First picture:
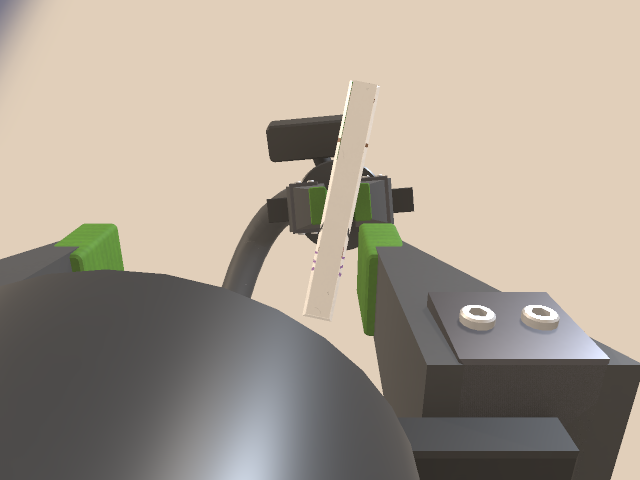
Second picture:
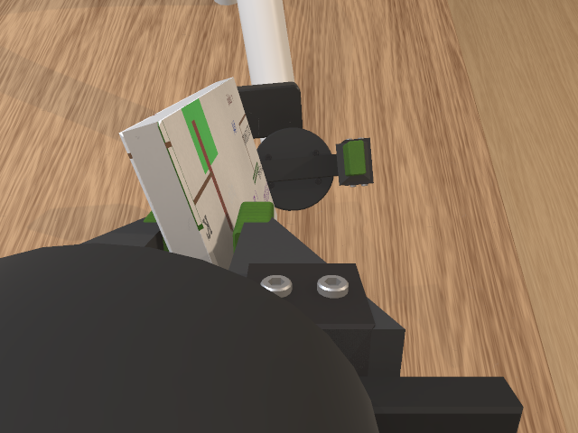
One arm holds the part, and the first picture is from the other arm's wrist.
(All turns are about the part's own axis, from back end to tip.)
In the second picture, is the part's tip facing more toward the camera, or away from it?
Away
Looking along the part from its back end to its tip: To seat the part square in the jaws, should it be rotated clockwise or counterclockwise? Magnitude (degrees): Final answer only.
16.1° clockwise
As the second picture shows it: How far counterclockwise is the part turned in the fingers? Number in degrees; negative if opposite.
16.1
